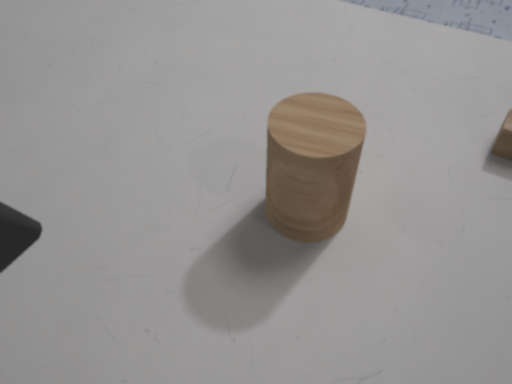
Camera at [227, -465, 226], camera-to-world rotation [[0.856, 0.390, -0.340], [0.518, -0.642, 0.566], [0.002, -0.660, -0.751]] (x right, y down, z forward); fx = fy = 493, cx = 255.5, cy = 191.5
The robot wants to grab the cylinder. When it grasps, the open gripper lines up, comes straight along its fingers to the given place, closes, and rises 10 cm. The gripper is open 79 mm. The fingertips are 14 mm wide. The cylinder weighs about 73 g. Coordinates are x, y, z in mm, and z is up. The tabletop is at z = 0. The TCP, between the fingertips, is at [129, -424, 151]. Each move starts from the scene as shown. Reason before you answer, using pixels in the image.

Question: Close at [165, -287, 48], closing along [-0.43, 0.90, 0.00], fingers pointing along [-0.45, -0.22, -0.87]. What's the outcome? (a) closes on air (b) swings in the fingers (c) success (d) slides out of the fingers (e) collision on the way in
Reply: Open fingertips: [330, 210] and [330, 103]
Their height above the table: 48 mm
Way in: clear.
The fingers overlap it by 24 mm from their tips.
Width at the pads: 46 mm
Once gripped, the pads press on it about 10° from head-on.
Weight: about 73 g
Center of mass: [310, 170]
The pads can hold that.
Answer: c

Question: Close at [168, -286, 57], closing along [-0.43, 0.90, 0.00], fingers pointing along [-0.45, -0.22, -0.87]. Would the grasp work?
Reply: Open fingertips: [340, 198] and [338, 90]
Their height above the table: 57 mm
Way in: clear.
The fingers overlap it by 14 mm from their tips.
Width at the pads: 45 mm
Once gripped, the pads press on it about 20° from head-on.
Weight: about 73 g
Center of mass: [310, 170]
The pads can hold that.
Answer: Yes

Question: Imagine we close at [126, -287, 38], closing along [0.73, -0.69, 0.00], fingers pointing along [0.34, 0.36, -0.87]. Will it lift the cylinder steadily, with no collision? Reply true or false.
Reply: Open fingertips: [247, 96] and [286, 190]
Their height above the table: 38 mm
Way in: a finger hits the cylinder at [286, 171].
Answer: false

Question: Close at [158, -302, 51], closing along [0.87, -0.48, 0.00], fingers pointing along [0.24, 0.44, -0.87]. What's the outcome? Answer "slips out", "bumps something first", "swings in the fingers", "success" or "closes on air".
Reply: Open fingertips: [264, 115] and [352, 212]
Their height above the table: 51 mm
Way in: clear.
The fingers overlap it by 22 mm from their tips.
Width at the pads: 47 mm
Once gripped, the pads press on it about 10° from head-on.
Weight: about 73 g
Center of mass: [310, 170]
The pads can hold that.
Answer: success

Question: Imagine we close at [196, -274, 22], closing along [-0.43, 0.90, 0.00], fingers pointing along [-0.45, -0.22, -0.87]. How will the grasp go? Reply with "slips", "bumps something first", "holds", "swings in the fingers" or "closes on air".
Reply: Open fingertips: [392, 250] and [381, 142]
Their height above the table: 22 mm
Way in: clear.
Between the pads: nothing. They close 15 mm to the side of it.
Answer: closes on air
